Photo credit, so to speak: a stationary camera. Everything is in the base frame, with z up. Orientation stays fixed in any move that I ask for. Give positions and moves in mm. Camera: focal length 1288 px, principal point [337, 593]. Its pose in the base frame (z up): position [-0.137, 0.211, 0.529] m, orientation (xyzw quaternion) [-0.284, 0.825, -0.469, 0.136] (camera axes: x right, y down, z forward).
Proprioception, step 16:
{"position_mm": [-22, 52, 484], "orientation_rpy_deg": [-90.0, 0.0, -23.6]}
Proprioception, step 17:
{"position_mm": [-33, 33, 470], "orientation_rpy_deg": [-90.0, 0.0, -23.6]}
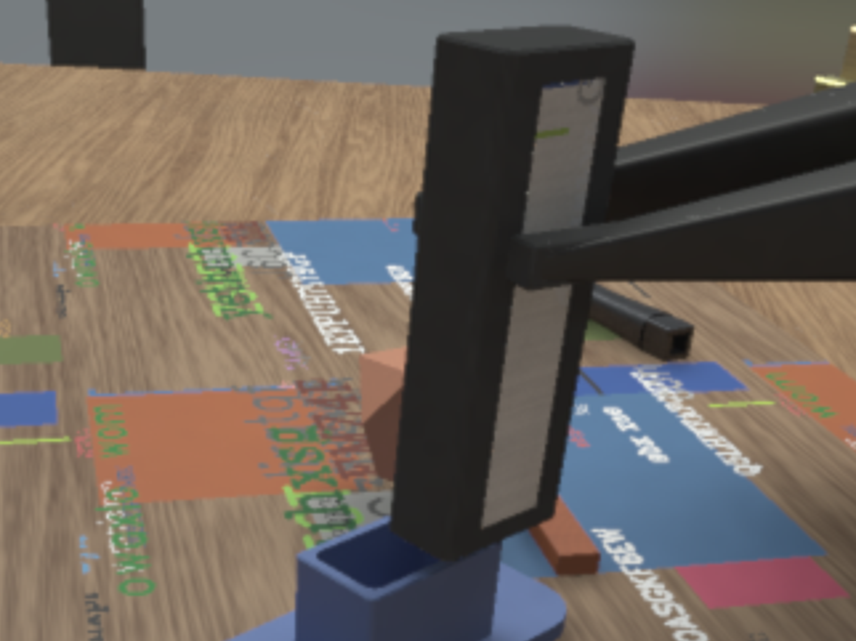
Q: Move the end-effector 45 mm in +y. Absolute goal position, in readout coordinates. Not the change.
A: [-33, 78, 470]
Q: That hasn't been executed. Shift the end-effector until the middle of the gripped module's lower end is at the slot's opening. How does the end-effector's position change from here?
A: [11, 7, -6]
